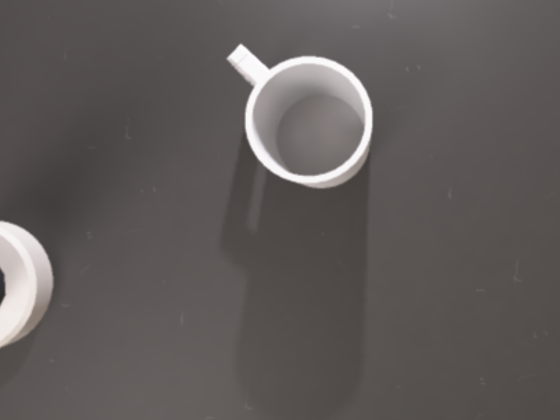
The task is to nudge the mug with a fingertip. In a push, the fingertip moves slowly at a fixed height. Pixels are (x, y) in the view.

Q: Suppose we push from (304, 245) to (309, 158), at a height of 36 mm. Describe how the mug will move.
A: It slides along with almost no turn.
